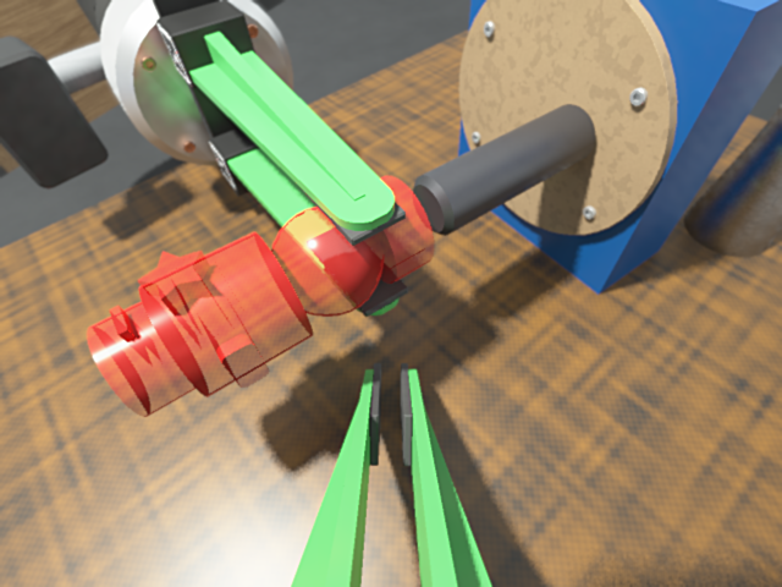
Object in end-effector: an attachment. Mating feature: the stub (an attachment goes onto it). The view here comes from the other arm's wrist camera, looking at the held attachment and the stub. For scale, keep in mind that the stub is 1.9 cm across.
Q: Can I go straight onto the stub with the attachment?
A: Yes. It's lined up and straight, so guide it straight on.
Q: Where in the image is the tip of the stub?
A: (427, 209)
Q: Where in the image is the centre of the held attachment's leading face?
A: (405, 220)
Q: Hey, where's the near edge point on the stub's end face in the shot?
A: (439, 203)
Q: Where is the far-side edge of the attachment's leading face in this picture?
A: (389, 229)
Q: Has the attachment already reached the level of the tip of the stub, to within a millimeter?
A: no
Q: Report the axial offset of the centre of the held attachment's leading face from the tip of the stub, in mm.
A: 8
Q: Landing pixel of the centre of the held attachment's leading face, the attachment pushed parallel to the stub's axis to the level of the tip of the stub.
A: (427, 209)
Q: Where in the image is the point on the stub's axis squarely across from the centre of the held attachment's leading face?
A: (405, 220)
